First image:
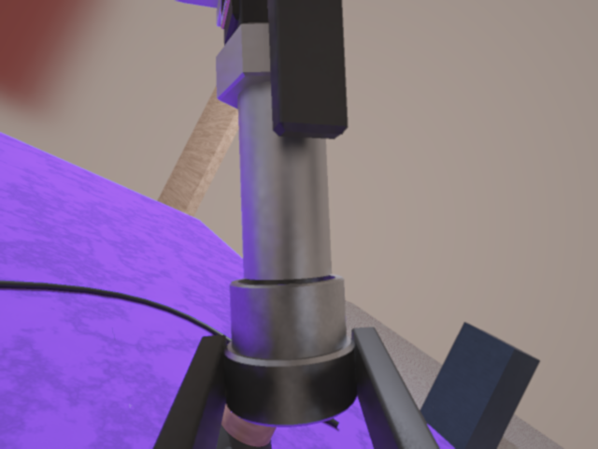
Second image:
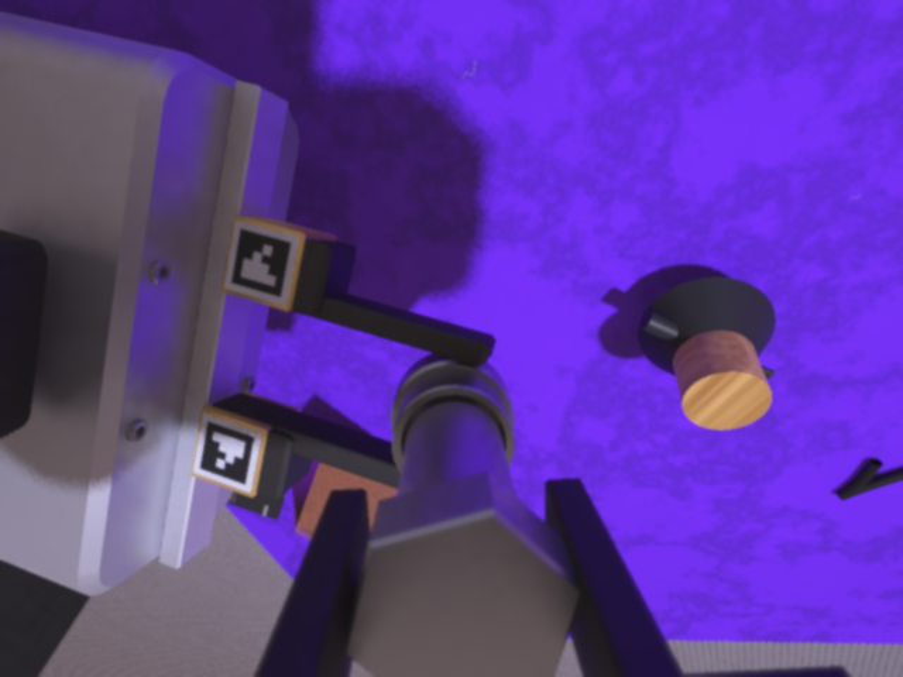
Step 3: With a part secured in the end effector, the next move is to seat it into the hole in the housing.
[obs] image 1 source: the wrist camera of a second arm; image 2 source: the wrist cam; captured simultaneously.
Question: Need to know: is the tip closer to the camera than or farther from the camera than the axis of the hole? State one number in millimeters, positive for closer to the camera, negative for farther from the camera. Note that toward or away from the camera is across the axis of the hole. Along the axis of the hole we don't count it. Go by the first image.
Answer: -0.1

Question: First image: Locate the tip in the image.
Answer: [287, 274]

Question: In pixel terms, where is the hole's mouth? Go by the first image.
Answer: [286, 278]

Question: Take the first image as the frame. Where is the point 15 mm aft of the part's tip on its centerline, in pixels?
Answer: [285, 203]

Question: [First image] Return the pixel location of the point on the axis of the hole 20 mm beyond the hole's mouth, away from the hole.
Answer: [282, 183]

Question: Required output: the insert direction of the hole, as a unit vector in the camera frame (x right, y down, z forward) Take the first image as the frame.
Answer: [0.04, 1.00, -0.05]

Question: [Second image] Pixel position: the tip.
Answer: [453, 448]

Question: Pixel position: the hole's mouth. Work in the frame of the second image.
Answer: [453, 445]

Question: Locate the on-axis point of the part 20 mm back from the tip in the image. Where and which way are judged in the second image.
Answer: [456, 499]

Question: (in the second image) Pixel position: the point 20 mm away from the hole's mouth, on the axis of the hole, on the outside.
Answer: [456, 495]

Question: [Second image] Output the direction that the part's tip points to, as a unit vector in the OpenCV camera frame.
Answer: [-0.01, -0.21, 0.98]

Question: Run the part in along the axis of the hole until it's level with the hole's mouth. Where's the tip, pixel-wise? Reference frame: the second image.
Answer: [453, 446]

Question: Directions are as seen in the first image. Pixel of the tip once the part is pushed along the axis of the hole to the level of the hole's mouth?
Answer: [288, 278]
